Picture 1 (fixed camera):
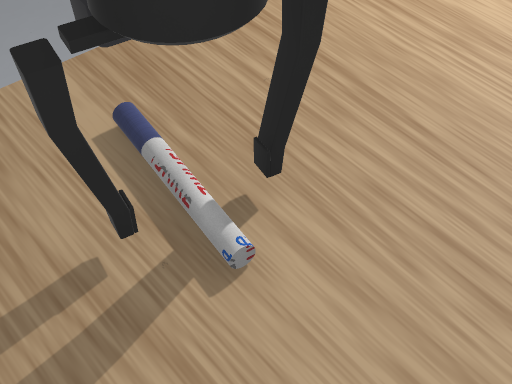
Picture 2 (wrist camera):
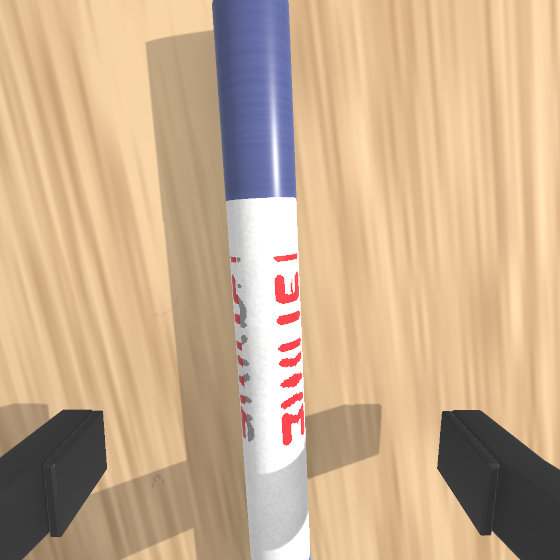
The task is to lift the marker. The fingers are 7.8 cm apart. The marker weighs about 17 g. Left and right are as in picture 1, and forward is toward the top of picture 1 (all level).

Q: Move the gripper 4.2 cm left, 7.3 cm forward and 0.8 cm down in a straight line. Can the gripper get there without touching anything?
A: Yes.
